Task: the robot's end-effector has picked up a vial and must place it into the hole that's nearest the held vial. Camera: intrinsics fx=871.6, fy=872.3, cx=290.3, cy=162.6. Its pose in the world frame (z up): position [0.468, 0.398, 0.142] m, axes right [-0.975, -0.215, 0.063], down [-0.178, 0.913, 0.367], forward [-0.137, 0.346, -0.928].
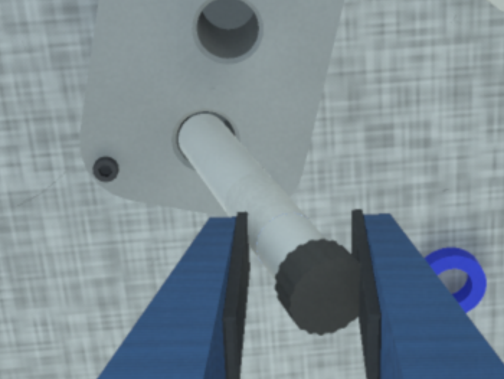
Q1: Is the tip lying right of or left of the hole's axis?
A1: Left
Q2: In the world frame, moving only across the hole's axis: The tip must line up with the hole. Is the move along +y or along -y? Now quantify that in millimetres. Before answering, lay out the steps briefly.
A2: Move right ≈ 1.0 mm, along [-1.00, -0.10, 0.00]
Move farther from the camera ≈ 4.0 mm, along [-0.10, 1.00, 0.00]
y: 1.0 × -0.1 + 4.0 × 1.0 = 3.9 mm
Answer: +y, 3.9 mm
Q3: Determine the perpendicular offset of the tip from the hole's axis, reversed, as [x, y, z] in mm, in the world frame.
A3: [-1.3, 3.9, 0.0]
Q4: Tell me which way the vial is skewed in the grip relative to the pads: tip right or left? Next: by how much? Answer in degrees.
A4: Left, 22°
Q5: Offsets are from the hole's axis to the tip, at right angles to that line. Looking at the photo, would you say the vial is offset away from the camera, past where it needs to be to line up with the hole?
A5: No
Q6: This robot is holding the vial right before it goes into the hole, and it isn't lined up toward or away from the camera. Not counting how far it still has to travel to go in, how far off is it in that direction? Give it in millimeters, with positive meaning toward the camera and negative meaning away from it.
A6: +4.0 mm
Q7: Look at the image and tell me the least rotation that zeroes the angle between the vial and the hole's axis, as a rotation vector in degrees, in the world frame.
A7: [-1, 18, 0]
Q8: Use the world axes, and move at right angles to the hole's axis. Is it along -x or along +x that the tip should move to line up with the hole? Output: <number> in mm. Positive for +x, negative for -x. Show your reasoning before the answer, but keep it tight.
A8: Move right ≈ 1.0 mm, along [-1.00, -0.10, 0.00]
Move farther from the camera ≈ 4.0 mm, along [-0.10, 1.00, 0.00]
x: 1.0 × -1.0 + 4.0 × -0.1 = -1.4 mm
Answer: -1.4
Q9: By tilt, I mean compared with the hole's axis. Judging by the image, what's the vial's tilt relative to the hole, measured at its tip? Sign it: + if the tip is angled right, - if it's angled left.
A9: -18°
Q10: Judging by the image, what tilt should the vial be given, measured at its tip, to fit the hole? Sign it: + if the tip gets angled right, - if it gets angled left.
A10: 18°
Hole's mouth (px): (205, 140)
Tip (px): (200, 134)
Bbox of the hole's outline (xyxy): [176, 112, 235, 168]
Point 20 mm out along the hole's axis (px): (202, 184)
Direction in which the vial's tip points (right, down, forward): [-0.37, -0.38, 0.85]
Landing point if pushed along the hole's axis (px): (202, 119)
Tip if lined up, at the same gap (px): (204, 157)
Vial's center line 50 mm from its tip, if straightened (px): (186, 280)
